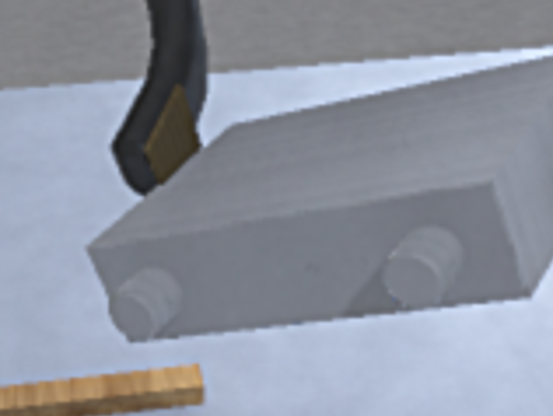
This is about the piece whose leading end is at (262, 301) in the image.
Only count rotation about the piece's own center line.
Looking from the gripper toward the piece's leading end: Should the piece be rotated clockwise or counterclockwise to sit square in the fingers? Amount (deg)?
Counterclockwise, 18°
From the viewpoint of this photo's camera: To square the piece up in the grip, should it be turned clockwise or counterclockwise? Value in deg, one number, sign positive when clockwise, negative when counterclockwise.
18
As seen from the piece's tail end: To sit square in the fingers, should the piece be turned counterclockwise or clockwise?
Counterclockwise
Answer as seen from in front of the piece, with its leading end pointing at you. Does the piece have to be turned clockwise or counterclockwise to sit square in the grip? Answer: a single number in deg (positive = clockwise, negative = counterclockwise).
18
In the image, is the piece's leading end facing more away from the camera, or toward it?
Toward
